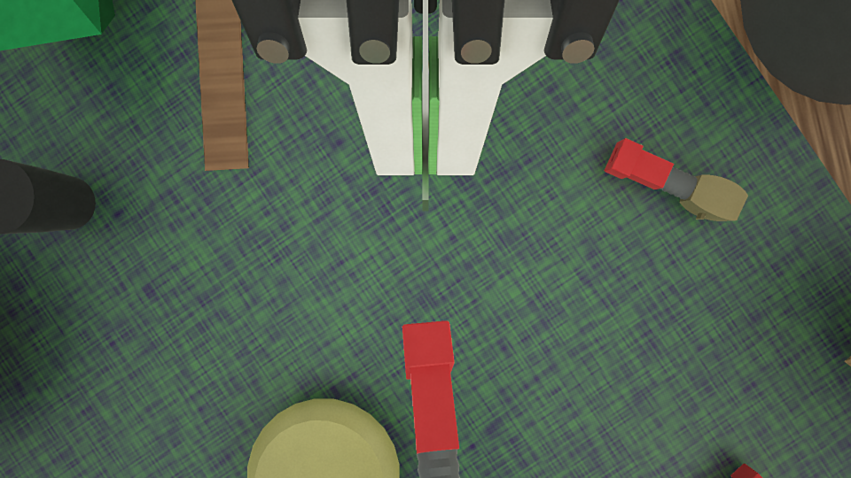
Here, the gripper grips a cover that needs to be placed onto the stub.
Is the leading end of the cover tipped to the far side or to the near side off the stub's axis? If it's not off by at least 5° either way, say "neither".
Far side
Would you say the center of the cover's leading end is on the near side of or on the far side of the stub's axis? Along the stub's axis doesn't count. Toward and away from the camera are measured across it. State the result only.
Far side
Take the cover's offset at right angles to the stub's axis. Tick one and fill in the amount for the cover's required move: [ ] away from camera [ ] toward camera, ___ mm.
Toward camera, 3 mm
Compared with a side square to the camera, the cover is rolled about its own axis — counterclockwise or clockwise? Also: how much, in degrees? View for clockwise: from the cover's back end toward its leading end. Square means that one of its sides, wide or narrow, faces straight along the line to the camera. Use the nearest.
Clockwise, 3°
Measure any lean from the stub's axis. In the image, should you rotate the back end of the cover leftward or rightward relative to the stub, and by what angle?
Leftward, 6°
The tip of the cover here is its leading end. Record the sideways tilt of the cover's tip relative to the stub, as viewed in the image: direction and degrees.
Left, 6°
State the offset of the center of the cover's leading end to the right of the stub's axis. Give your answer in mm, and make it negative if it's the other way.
0
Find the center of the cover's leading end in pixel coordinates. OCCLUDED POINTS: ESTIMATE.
[425, 331]
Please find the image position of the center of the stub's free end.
[425, 205]
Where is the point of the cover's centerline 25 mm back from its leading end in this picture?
[437, 461]
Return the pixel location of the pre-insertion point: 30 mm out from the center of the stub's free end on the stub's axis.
[425, 340]
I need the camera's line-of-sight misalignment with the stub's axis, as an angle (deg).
66°
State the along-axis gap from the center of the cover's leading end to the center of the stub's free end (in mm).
28 mm
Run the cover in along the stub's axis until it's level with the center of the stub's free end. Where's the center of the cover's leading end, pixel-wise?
[425, 211]
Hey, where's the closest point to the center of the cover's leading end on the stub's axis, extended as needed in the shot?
[425, 329]
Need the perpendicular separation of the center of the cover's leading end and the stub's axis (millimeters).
3 mm
